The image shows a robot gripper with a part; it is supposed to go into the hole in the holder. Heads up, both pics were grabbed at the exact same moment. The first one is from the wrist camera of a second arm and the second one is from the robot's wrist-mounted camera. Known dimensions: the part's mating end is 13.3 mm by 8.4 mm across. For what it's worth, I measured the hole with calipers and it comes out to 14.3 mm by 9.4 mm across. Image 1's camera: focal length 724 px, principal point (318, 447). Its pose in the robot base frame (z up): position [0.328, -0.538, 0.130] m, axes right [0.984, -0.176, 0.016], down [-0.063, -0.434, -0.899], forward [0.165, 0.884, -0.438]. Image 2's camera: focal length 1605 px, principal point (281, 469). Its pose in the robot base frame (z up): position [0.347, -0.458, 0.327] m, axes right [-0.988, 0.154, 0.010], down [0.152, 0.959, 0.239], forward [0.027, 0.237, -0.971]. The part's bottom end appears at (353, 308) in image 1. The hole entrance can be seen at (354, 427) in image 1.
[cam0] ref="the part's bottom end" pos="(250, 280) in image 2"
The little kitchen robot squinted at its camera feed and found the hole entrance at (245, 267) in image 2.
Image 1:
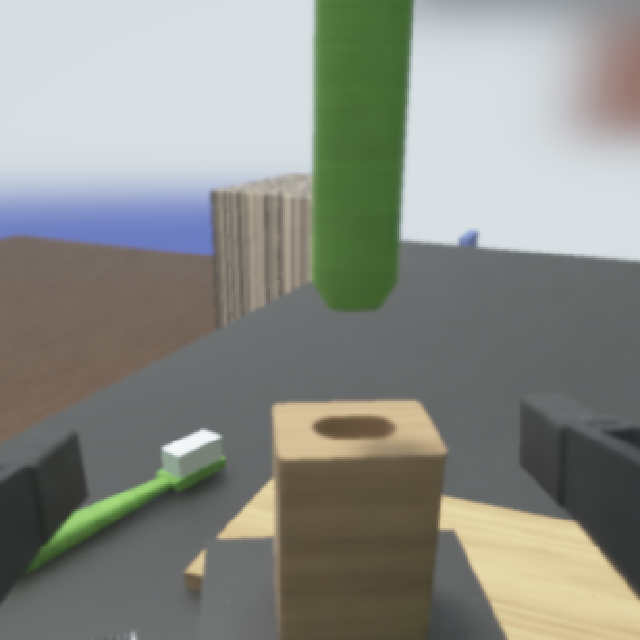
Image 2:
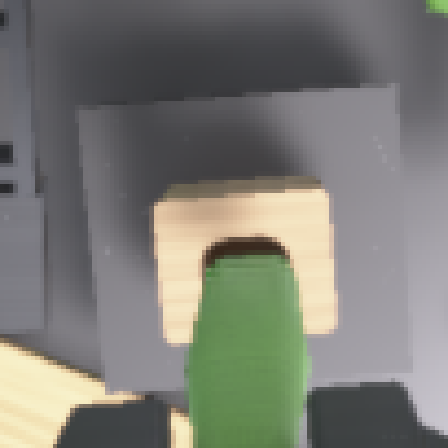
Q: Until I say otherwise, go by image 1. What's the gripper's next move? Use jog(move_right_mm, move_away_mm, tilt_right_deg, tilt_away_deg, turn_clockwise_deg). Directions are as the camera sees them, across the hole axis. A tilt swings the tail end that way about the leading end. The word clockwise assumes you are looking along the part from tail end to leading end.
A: jog(0.9, 0.6, 0, -2, 0)
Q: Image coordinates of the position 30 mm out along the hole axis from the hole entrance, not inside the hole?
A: (362, 244)
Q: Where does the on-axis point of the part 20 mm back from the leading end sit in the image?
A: (358, 169)
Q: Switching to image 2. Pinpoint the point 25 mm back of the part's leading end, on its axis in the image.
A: (249, 312)
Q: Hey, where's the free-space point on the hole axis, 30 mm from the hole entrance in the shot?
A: (243, 293)
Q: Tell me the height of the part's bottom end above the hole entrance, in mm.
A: 20.5
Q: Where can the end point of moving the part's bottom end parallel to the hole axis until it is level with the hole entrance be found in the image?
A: (251, 264)
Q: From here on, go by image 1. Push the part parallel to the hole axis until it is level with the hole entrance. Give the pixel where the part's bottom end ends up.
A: (349, 428)
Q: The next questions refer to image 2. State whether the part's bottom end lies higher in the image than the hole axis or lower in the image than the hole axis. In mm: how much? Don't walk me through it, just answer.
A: 0.5 mm higher
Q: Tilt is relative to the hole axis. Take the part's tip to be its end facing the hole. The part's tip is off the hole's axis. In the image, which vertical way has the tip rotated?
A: Up
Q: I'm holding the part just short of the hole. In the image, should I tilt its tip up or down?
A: Down
